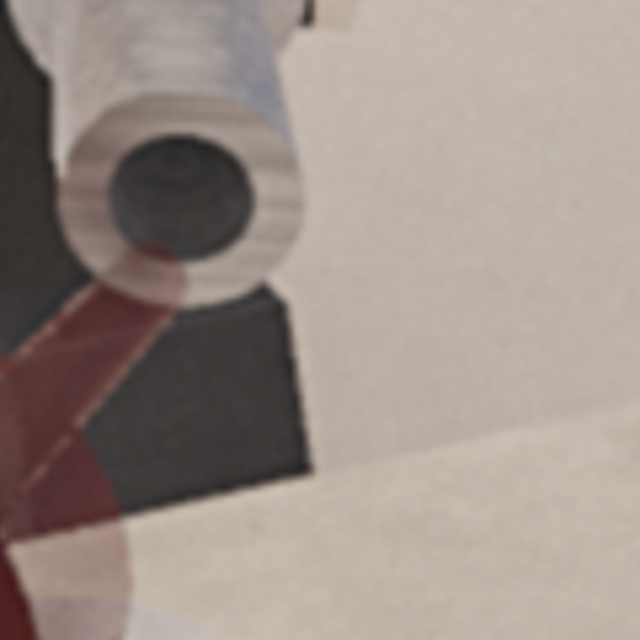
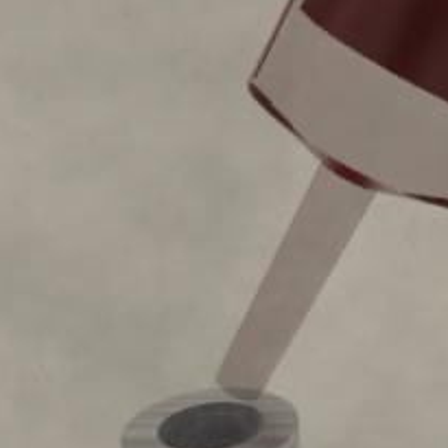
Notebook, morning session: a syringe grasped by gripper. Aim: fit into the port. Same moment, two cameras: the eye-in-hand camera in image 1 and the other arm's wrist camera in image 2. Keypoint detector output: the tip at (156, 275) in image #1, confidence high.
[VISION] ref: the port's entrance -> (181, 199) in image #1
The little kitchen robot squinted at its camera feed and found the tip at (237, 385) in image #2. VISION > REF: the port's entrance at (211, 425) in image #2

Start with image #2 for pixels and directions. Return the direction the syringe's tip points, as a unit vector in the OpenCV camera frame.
[-0.48, 0.85, 0.22]
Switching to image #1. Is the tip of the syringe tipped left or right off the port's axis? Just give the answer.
right
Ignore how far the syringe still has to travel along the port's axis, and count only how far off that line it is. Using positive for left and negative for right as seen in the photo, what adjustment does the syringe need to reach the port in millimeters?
-1.9 mm
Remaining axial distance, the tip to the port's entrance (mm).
1.6 mm
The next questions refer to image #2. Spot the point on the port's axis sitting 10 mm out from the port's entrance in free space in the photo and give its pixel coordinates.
(204, 310)
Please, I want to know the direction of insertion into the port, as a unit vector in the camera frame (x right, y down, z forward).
[0.00, 0.97, 0.24]
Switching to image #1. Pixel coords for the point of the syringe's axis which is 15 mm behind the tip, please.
(30, 408)
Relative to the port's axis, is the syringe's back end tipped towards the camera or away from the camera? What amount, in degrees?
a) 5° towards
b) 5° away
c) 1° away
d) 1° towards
a
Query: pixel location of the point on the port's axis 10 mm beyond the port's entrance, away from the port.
(192, 300)
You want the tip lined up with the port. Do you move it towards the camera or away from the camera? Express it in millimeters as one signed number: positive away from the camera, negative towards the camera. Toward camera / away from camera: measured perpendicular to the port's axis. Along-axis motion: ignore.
-3.9
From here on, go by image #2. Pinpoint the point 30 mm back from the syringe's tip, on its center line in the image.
(401, 78)
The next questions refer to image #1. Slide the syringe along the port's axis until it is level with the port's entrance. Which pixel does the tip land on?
(154, 259)
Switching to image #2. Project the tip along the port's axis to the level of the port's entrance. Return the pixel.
(238, 403)
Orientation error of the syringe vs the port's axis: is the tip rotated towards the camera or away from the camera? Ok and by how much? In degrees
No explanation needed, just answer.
away, 9°
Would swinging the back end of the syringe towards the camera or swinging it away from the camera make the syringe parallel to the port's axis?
away
